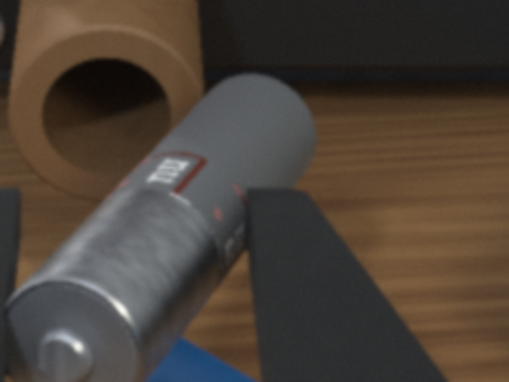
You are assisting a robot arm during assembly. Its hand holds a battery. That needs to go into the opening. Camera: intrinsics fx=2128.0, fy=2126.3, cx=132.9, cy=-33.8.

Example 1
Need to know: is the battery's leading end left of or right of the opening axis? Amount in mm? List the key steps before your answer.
Tip at (257,131), opening at (106,116)
Gap along the axis ≈ 4.0 mm
Pushed straight in, it lands at (255,111)
Its miss has a component of 148.7 px right
Scale that way ≈ 11.59 px/mm
Offset = 148.7 / 11.59 = 12.8 mm
=> Right, 12.8 mm
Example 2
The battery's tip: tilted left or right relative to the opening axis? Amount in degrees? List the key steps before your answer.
Tip at (257,131)
30 mm back along its center line: (138,270)
If it were straight, that would be at (280,318)
The difference has a component of 139.0 px left
At about 13.97 px/mm, that's 139.0 / 13.97 = 9.9 mm
Its rear end leans asin(9.9 / 30) = 19° that way, so its tip points right
=> Right, 19 deg
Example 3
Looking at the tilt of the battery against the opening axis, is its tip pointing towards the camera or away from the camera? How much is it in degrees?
Away, 7 deg
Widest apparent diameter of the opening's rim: 130 px
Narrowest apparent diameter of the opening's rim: 116 px
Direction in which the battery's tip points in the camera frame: [0.34, -0.26, 0.90]
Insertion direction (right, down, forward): [0.00, -0.37, 0.93]
